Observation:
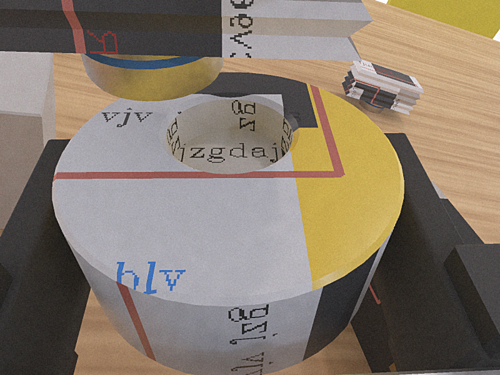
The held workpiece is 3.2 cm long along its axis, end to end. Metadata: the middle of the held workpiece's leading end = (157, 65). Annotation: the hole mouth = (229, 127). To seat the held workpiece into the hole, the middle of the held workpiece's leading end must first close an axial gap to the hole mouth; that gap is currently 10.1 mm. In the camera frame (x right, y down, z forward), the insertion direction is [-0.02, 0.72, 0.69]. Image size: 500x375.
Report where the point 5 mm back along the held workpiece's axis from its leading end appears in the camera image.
(152, 35)
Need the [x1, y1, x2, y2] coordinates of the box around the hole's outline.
[164, 95, 293, 169]
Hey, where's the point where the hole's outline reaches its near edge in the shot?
(238, 169)
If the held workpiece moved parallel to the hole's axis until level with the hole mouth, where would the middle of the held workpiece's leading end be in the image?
(165, 117)
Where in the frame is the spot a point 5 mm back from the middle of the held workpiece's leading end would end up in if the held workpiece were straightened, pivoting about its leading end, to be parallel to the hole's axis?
(152, 34)
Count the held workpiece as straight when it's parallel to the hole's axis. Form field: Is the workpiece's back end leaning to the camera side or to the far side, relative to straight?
The back end leans 2.9° to the camera side.
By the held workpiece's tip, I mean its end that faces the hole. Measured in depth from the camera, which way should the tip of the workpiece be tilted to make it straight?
Toward the camera
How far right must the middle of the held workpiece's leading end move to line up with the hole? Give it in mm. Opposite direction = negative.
11.2
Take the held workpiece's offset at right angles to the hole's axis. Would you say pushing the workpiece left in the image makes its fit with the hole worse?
Yes
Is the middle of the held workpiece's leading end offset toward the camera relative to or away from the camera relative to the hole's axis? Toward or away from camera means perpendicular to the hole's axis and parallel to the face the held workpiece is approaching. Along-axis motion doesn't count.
Away
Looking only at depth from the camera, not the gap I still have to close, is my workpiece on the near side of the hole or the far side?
It's on the far side.
